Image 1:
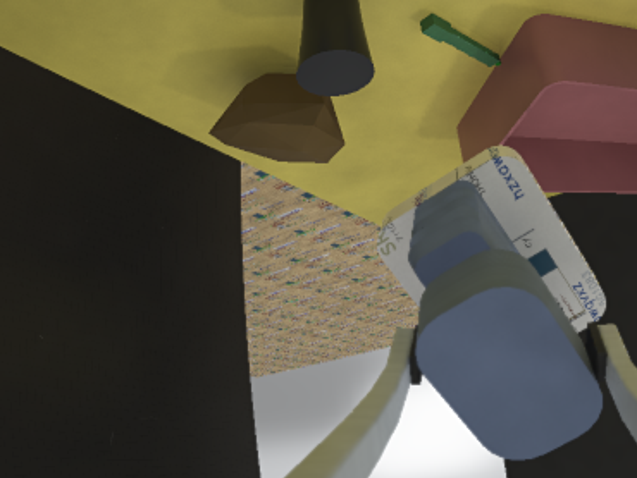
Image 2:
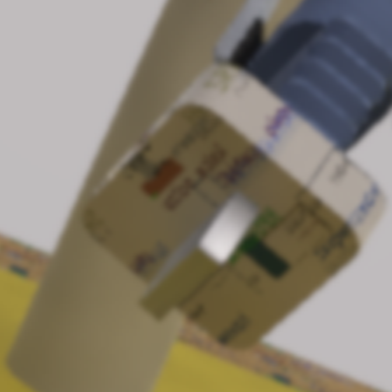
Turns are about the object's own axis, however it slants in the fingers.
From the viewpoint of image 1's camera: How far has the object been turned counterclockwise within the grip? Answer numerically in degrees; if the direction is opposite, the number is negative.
31

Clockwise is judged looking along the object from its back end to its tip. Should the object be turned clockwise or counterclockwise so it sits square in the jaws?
Clockwise

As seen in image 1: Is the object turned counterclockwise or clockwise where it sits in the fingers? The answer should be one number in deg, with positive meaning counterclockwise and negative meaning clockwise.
31

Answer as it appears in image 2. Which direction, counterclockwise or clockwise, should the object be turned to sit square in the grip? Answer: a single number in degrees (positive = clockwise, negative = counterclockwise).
-31
